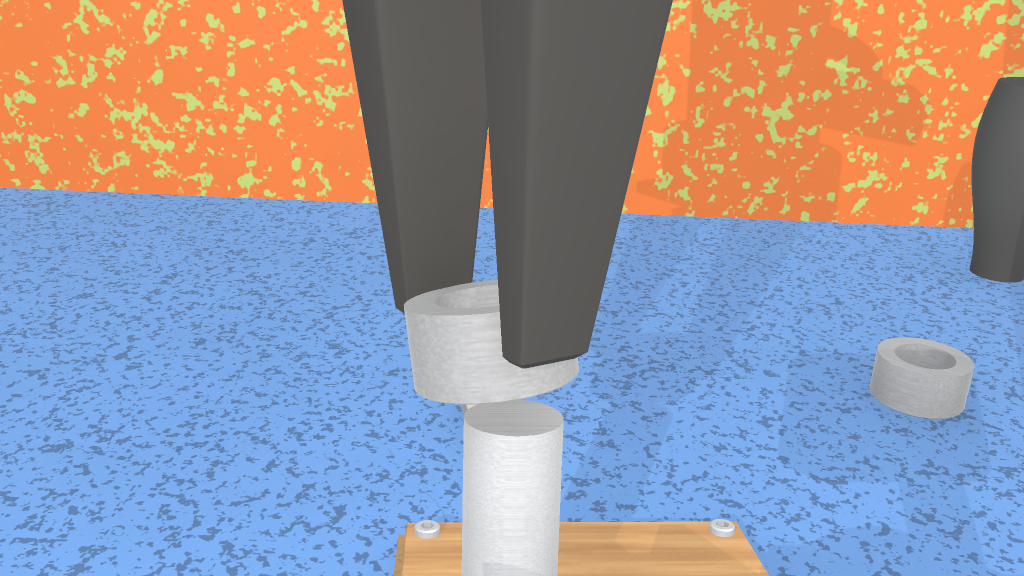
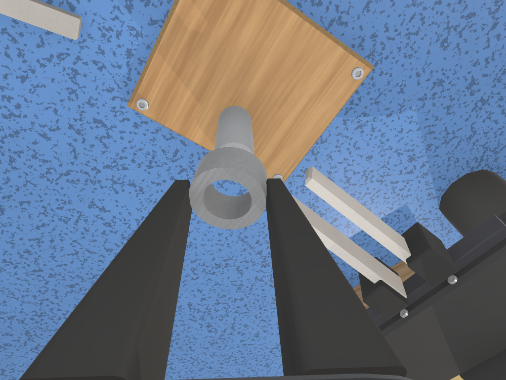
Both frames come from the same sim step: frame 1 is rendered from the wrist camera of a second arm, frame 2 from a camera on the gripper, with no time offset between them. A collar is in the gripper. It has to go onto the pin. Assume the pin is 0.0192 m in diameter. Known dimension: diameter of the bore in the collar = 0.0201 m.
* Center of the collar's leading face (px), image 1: (496, 378)
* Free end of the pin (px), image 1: (513, 416)
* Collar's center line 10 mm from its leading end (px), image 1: (491, 326)
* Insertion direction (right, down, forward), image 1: [-0.03, 0.97, 0.23]
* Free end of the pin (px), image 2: (234, 162)
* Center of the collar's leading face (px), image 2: (232, 178)
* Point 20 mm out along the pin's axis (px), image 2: (233, 184)
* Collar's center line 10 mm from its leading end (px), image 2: (229, 191)
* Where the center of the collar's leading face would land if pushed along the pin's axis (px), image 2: (232, 169)
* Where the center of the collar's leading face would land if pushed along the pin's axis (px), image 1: (495, 419)
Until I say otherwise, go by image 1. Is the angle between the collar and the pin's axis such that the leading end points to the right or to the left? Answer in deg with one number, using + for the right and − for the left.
8
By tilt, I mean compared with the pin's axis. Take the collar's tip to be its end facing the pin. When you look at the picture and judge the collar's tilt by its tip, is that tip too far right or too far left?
The tip is too far right.
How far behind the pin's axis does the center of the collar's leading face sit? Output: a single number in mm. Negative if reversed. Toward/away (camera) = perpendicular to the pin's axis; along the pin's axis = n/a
-1
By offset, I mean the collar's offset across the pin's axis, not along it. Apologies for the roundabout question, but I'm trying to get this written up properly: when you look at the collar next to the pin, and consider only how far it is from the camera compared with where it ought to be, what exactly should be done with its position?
Move it farther from the camera
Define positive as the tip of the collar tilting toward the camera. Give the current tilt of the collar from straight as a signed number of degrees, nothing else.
3
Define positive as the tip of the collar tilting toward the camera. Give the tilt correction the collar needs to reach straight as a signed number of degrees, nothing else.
-3
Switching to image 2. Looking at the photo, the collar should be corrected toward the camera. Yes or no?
Yes
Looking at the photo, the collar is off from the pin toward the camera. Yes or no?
No
